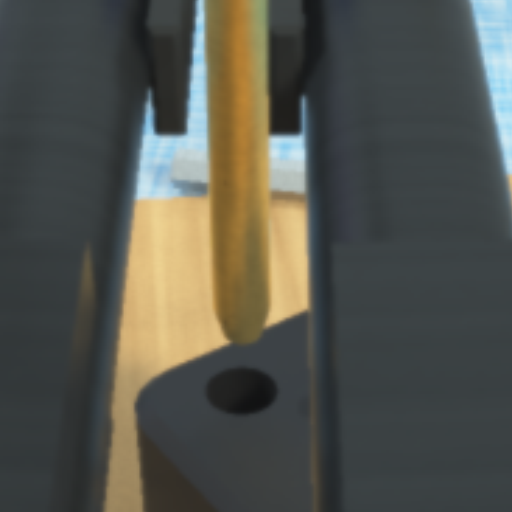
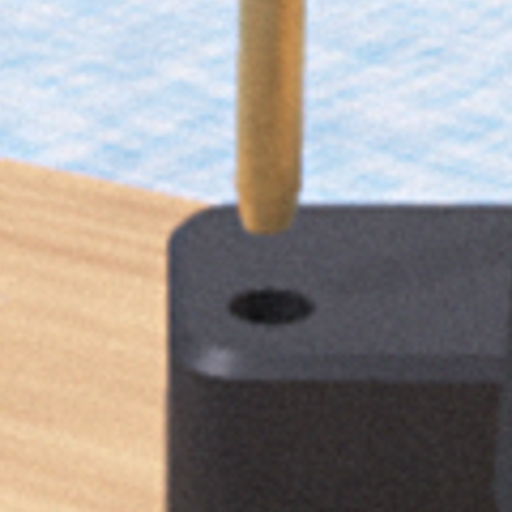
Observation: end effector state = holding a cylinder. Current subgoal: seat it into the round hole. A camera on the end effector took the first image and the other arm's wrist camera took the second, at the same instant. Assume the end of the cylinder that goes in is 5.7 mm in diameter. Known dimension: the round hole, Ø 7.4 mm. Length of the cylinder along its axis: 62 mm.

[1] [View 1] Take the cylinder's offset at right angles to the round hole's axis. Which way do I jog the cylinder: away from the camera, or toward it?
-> toward
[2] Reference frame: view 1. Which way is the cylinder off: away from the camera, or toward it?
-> away
